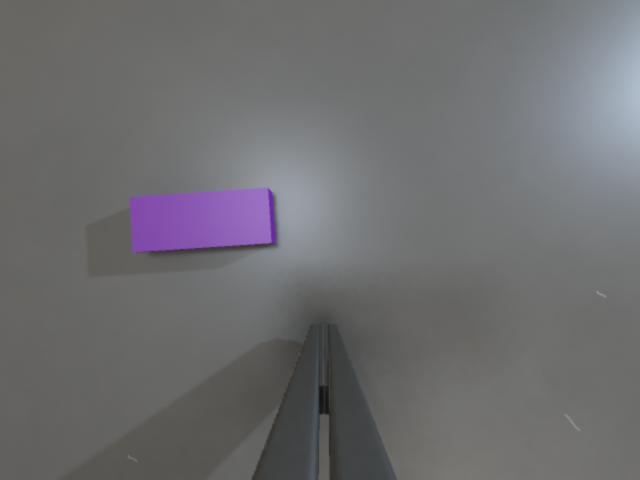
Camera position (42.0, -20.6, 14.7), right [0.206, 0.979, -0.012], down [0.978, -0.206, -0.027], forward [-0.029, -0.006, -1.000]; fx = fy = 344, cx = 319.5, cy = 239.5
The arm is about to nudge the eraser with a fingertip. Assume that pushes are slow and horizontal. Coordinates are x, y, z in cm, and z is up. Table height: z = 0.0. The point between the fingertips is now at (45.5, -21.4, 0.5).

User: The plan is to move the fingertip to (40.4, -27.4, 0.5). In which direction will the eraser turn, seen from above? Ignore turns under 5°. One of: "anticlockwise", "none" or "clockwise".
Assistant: clockwise
